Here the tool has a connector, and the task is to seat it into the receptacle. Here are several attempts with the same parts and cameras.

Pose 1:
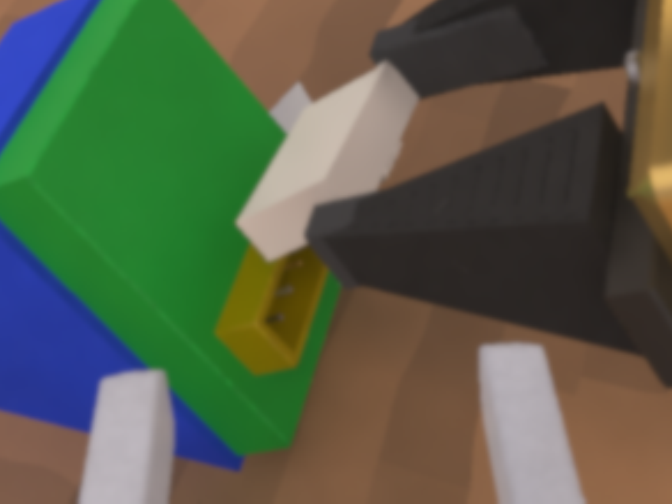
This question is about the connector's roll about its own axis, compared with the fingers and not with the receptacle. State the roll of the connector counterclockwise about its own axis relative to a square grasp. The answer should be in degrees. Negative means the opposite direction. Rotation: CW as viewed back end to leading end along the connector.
-8.7
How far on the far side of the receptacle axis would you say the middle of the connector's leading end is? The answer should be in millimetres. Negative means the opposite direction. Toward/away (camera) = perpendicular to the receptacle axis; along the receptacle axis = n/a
-10.8
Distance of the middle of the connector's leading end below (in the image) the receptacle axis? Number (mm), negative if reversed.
-14.3
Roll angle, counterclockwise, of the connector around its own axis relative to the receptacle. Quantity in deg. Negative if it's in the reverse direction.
-8.9
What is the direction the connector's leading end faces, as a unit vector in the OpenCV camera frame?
[-0.71, 0.46, 0.53]

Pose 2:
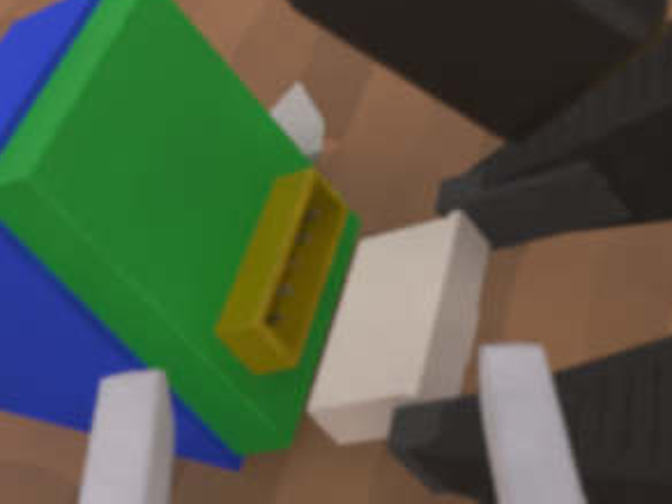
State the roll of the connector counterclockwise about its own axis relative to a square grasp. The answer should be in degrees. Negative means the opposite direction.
-3.4
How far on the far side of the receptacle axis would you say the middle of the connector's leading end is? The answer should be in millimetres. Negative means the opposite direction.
-15.4
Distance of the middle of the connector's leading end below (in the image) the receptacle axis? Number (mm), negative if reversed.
13.7
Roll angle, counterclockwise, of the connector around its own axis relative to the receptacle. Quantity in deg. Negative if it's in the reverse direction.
0.0
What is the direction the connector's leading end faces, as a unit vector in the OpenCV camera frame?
[-0.77, 0.34, 0.53]

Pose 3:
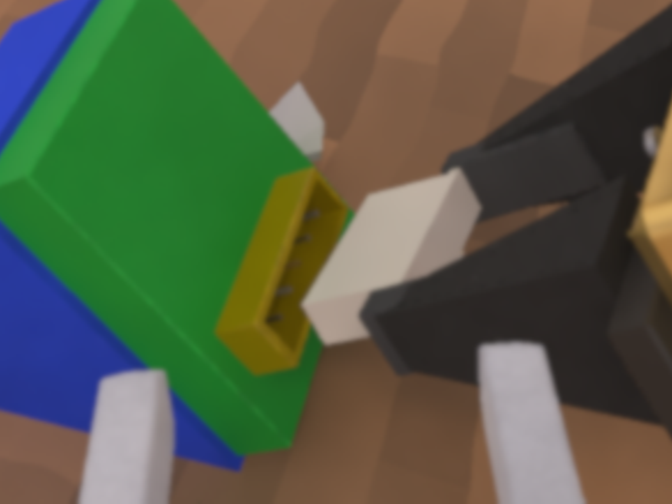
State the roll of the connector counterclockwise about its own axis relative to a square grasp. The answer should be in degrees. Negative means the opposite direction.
0.0
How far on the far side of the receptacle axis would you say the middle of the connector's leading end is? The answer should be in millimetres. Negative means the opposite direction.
5.3
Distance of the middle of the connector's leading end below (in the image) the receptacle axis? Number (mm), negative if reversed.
2.5
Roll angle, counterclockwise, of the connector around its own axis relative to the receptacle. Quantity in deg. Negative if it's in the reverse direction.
-13.2
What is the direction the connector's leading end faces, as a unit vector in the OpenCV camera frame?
[-0.80, 0.32, 0.51]
